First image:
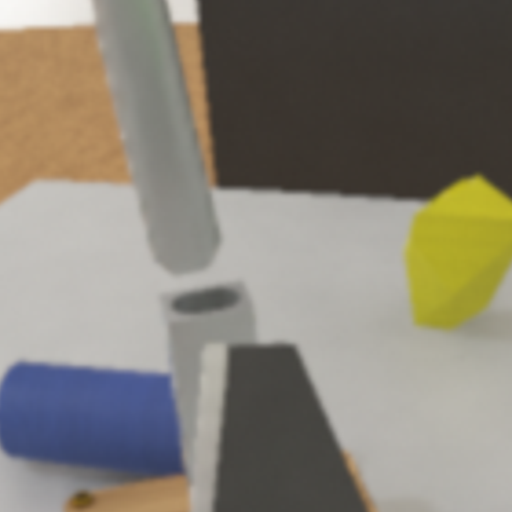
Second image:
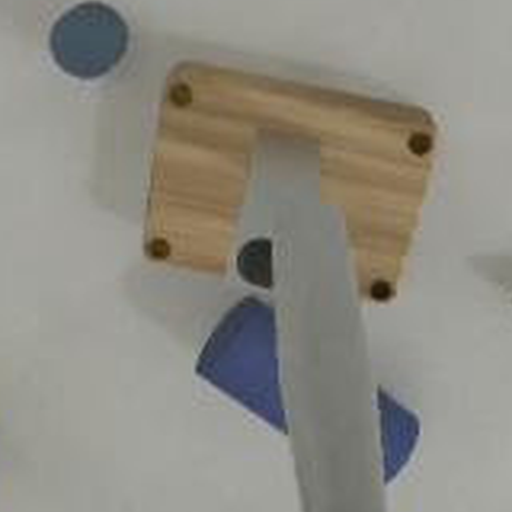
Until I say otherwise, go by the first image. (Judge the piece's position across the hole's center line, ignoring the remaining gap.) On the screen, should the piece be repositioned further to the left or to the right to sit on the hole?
It should be repositioned further to the right.
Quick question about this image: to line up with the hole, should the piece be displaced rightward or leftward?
It should be displaced rightward.
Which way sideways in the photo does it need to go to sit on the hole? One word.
right
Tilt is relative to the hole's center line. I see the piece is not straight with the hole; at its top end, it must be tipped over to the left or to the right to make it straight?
It must be tipped to the right.
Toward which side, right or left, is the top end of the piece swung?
left
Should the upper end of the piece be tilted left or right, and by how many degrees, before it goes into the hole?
Right, 6 degrees
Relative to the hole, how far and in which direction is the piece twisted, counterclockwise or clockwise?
It's twisted 8° clockwise.
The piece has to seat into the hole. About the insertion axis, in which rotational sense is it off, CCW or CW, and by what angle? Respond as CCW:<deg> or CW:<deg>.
CW:8
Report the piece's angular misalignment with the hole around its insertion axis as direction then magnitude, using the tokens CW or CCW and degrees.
CW 8
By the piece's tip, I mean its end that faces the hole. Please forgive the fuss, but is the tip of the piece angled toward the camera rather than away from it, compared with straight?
Yes
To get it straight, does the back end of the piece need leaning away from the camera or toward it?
Toward the camera
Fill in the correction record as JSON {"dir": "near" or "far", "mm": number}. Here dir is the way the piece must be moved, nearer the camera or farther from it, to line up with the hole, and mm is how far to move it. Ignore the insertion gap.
{"dir": "far", "mm": 21.2}
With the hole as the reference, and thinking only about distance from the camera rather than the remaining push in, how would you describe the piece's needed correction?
Further from the camera
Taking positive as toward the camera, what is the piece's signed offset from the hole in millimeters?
+21.2 mm
